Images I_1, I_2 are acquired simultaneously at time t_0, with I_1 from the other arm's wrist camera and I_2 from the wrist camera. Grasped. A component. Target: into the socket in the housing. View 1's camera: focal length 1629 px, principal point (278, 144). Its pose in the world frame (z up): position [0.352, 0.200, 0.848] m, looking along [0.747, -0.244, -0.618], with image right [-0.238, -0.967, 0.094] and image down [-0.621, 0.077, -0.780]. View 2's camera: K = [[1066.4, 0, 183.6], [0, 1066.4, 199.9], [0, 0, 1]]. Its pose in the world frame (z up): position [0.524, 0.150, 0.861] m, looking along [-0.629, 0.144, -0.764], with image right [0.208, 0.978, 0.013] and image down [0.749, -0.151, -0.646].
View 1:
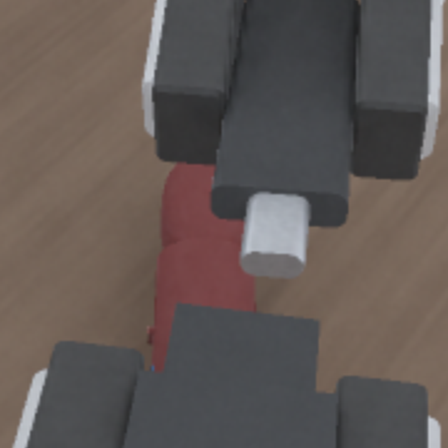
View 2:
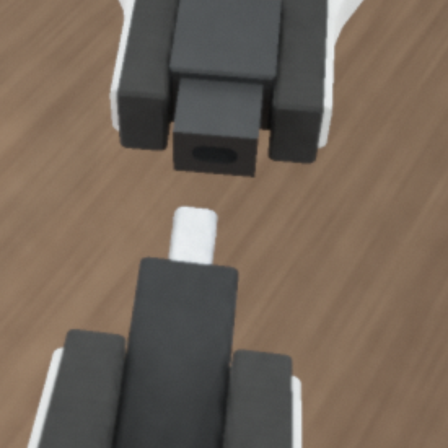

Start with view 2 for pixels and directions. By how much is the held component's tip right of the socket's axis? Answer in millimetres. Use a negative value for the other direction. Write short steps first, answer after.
Leading end at (196, 214), socket at (214, 155)
Gap along the axis ≈ 10.0 mm
Pushed straight in, it lands at (204, 150)
Its miss has a component of 11.2 px left
Scale that way ≈ 7.83 px/mm
Offset = 11.2 / 7.83 = 1.4 mm
Answer: -1.4

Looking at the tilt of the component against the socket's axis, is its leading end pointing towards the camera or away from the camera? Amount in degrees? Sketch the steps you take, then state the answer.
Leading end at (196, 214)
20 mm back along its center line: (178, 360)
If it were straight, that would be at (178, 360)
The difference has a component of 0.0 px towards the camera
At about 4.13 px/mm, that's 0.0 / 4.13 = 0.0 mm
Its back end leans asin(0.0 / 20) = 0° that way
Answer: 0°

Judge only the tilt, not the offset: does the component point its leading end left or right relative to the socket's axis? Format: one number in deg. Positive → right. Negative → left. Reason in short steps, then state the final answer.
Leading end at (196, 214)
20 mm back along its center line: (178, 360)
If it were straight, that would be at (178, 360)
The difference has a component of 0.0 px left
At about 9.0 px/mm, that's 0.0 / 9.0 = 0.0 mm
Its back end leans asin(0.0 / 20) = 0° that way
Answer: 0
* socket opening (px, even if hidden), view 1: (243, 352)
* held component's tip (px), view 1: (272, 265)
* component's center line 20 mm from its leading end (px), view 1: (287, 129)
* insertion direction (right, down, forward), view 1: [-0.07, 0.55, -0.83]
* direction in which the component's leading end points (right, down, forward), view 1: [-0.07, 0.55, -0.83]
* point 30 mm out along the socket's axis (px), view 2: (190, 365)
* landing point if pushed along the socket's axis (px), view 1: (262, 346)

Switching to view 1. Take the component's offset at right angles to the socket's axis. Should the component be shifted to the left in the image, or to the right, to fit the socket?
It should be shifted to the left.
